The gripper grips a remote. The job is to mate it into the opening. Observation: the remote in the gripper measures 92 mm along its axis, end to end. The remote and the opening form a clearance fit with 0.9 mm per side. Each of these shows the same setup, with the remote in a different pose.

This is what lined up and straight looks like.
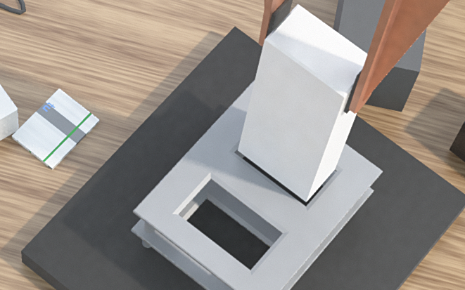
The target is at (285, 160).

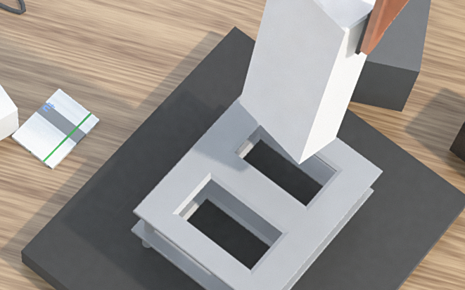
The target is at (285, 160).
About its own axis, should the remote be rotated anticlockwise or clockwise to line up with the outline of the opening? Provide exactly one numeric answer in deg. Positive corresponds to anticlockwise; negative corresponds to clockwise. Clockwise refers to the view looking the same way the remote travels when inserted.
11

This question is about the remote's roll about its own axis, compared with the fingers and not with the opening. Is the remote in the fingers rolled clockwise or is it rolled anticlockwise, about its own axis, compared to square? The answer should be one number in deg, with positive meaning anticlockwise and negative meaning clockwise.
-11

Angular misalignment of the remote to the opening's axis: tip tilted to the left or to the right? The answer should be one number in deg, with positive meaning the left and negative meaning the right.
1

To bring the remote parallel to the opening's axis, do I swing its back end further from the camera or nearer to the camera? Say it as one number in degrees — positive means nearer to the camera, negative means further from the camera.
5

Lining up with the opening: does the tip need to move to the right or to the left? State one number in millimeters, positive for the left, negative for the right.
-4.3

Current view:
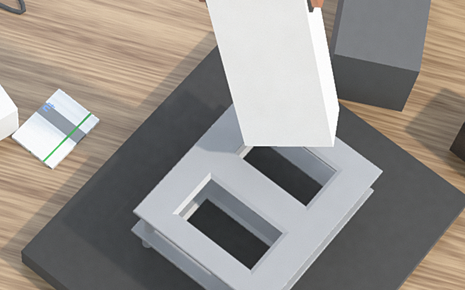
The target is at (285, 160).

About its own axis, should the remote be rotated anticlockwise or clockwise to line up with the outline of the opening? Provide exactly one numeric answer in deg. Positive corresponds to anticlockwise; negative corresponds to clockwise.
-30

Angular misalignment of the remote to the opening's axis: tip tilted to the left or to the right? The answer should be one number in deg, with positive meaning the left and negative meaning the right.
-19

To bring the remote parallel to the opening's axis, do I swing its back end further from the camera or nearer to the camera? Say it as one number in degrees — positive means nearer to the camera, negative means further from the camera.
8

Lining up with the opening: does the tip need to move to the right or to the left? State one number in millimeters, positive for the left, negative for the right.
-1.4

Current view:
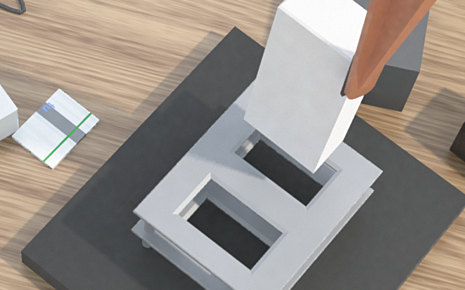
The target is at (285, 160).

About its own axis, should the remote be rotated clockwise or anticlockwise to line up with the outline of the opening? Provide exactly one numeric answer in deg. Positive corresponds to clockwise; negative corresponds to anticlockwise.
0

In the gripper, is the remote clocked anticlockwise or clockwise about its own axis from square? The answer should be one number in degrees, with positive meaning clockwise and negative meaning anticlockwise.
-25

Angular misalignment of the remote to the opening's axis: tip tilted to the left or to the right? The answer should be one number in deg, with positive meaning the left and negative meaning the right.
2

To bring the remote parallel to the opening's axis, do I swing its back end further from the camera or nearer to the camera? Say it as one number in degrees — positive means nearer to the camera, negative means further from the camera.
-1

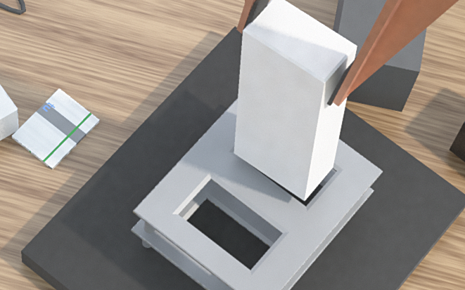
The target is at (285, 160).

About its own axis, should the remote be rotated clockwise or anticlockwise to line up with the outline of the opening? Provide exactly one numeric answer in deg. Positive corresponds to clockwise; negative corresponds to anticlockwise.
1

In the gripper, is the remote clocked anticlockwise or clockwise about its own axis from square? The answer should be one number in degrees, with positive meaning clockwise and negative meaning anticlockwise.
1

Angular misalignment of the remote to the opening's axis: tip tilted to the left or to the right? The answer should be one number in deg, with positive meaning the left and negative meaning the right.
-5

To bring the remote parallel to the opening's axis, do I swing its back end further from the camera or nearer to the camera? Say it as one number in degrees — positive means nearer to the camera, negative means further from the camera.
2

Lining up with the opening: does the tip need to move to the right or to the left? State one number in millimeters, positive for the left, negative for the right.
-1.1

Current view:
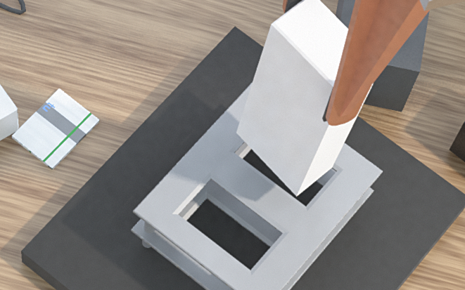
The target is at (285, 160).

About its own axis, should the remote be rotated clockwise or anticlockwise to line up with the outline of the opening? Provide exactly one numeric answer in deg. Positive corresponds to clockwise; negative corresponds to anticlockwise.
-9

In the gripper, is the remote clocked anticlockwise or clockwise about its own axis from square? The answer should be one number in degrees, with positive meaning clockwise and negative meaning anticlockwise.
-24

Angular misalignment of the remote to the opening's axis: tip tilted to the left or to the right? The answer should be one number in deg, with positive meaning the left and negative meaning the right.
2

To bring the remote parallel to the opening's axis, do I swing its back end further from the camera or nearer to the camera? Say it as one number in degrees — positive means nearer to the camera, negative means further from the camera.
-2

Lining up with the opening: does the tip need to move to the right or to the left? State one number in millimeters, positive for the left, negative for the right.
-2.1

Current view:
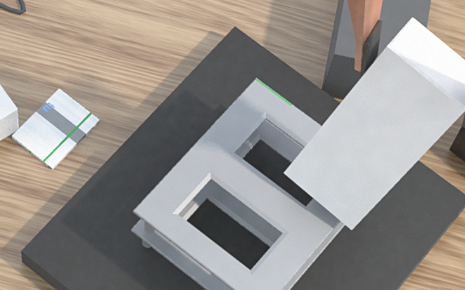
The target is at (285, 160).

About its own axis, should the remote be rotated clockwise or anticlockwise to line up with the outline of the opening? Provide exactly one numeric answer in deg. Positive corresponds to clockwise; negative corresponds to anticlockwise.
2

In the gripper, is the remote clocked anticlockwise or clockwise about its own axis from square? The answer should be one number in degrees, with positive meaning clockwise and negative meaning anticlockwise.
4

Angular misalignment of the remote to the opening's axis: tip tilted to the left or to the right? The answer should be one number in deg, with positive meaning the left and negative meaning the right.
13

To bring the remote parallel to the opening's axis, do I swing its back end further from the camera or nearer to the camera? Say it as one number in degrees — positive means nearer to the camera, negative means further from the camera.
12

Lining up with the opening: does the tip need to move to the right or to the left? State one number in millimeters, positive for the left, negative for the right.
20.1

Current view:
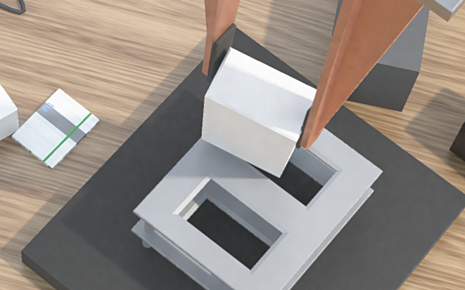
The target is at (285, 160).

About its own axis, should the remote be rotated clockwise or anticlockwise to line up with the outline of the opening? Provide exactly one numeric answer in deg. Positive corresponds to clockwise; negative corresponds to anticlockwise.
13

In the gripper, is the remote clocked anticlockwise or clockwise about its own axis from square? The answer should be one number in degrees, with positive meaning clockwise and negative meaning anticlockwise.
-12

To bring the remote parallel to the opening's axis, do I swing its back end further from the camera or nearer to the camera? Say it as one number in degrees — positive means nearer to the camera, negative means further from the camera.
-18

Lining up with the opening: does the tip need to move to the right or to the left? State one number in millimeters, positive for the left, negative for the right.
-16.3
